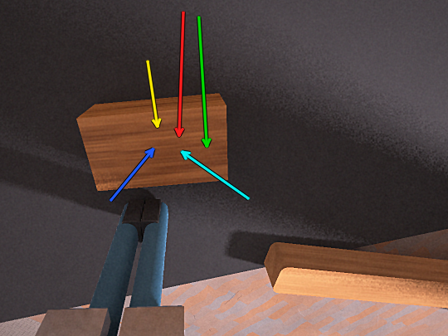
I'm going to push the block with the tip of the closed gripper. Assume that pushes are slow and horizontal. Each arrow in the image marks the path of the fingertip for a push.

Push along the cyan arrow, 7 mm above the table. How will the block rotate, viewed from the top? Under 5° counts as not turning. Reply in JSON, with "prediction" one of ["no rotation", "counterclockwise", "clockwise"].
{"prediction": "counterclockwise"}
